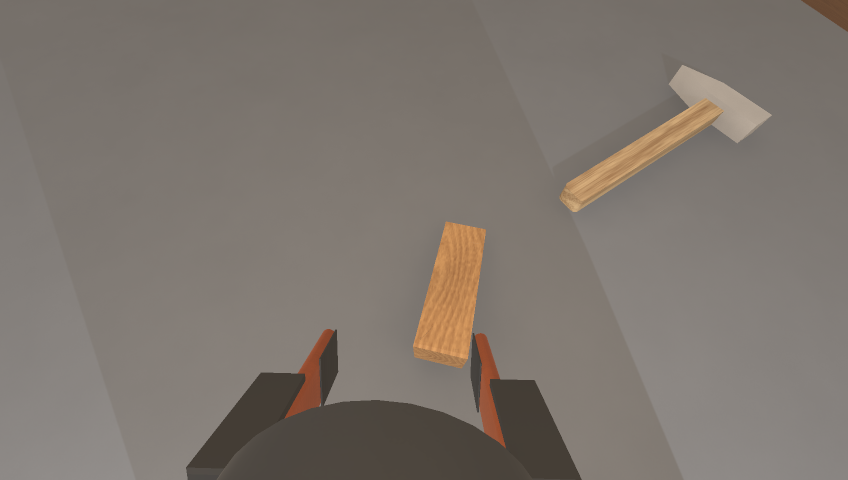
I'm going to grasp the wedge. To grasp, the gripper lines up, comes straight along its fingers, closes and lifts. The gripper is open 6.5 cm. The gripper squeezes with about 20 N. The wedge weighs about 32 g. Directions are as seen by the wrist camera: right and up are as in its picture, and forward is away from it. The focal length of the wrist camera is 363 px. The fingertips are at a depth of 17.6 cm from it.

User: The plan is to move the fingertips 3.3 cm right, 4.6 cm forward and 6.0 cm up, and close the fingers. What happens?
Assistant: The fingers miss it, and close on air.

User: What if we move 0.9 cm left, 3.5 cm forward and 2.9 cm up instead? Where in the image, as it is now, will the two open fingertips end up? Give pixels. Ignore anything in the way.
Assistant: [335, 283] and [447, 286]

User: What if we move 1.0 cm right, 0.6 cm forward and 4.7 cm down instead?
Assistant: [360, 440] and [489, 444]

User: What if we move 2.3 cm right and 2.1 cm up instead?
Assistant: [385, 307] and [519, 310]

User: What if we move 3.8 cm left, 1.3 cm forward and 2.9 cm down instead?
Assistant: [271, 397] and [395, 401]

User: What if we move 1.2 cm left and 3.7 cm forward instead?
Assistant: [332, 331] and [443, 334]

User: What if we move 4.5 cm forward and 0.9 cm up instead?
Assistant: [355, 313] and [461, 316]

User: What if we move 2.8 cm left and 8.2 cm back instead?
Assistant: [158, 445] and [406, 453]

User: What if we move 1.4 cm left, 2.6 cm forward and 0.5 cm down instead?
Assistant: [324, 345] and [440, 349]
